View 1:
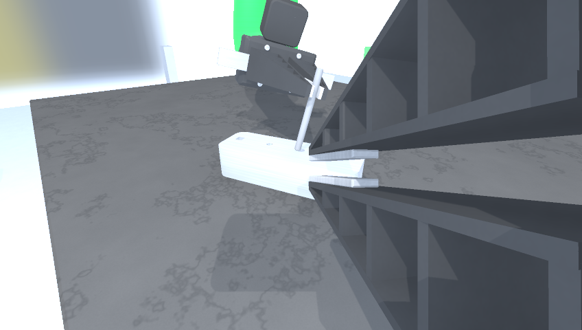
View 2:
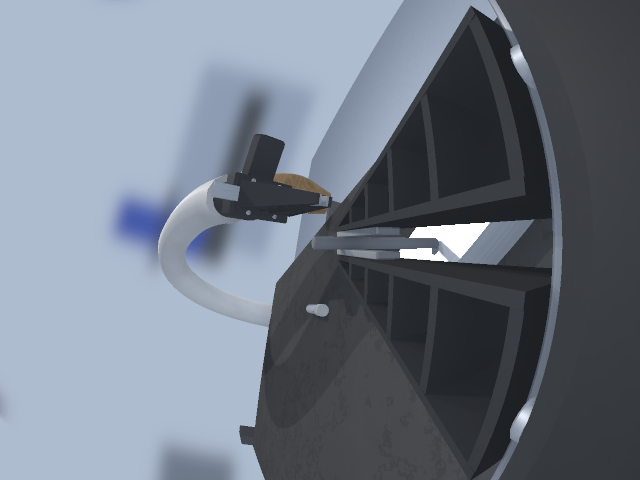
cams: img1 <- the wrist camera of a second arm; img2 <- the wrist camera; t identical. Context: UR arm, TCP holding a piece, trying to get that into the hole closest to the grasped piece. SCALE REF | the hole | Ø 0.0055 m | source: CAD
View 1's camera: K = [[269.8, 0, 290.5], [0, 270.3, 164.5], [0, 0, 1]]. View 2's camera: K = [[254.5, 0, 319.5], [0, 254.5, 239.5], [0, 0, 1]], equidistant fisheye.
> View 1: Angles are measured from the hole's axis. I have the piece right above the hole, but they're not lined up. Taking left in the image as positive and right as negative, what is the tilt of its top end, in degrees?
-13°
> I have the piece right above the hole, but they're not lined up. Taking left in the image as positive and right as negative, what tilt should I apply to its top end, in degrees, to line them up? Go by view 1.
13°
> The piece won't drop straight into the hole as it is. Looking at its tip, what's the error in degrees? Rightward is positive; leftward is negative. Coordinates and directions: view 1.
-13°
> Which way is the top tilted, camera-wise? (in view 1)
Away from the camera.
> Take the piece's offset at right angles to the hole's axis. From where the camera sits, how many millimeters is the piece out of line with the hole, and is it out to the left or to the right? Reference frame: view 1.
3.2 mm, to the left
